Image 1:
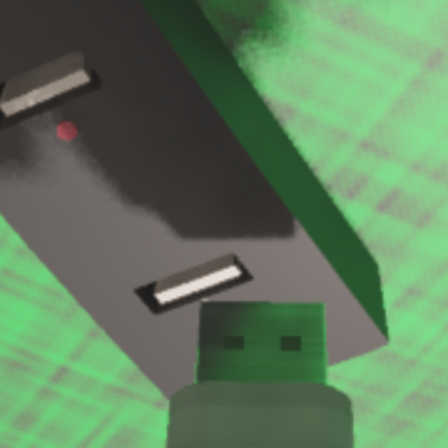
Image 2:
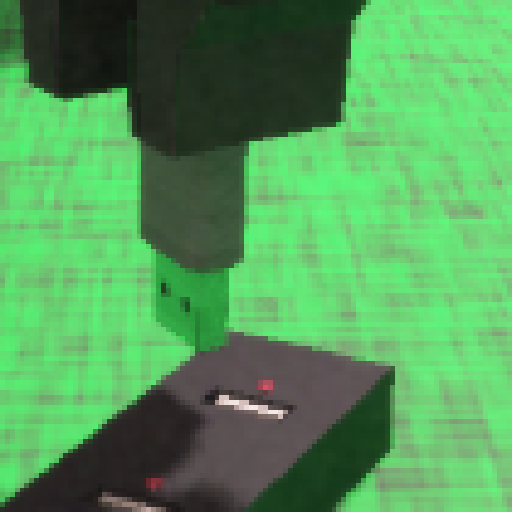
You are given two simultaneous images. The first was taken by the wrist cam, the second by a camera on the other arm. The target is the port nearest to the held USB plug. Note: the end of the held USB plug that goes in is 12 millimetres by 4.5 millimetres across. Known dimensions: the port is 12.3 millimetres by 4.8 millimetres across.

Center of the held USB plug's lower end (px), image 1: (262, 315)
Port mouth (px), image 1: (193, 285)
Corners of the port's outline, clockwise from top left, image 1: (131, 289), (233, 251), (255, 279), (154, 316)
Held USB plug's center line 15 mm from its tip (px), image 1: (260, 434)
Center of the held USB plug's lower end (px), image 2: (189, 333)
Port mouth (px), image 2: (248, 404)
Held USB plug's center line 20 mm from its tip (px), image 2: (192, 191)
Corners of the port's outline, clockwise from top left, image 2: (198, 401), (216, 387), (297, 406), (281, 421)
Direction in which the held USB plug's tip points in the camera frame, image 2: [-0.03, 0.88, 0.47]
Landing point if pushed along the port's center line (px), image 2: (190, 392)
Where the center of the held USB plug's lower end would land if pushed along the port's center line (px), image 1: (260, 254)
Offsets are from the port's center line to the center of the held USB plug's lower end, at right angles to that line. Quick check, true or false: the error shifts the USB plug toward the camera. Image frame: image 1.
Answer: True
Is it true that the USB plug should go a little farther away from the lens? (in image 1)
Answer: Yes
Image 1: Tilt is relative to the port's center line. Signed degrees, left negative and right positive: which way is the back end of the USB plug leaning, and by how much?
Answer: -2°
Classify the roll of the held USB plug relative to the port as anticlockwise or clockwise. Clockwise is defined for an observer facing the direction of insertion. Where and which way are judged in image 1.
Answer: Clockwise
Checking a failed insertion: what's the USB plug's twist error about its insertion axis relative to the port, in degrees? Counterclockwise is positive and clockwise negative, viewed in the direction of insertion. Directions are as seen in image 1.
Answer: -29°
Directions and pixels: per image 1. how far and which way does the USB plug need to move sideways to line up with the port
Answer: 7.0 mm left
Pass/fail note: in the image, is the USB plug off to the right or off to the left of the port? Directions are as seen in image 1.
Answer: Off to the right
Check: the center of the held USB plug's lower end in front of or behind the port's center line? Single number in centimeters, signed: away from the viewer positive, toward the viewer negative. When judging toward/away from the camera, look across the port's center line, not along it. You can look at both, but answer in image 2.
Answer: 0.35
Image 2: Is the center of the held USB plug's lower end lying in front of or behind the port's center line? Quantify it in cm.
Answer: Behind, 0.35 cm
